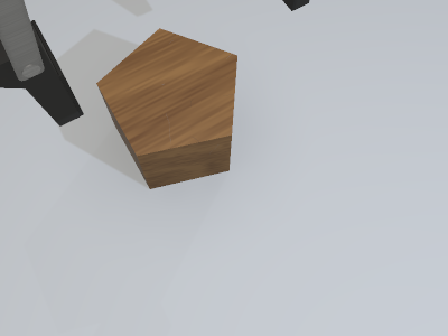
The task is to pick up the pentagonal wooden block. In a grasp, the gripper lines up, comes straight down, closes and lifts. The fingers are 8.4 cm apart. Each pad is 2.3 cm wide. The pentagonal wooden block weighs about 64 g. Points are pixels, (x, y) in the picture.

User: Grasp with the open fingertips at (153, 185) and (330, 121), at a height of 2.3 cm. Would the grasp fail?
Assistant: Yes
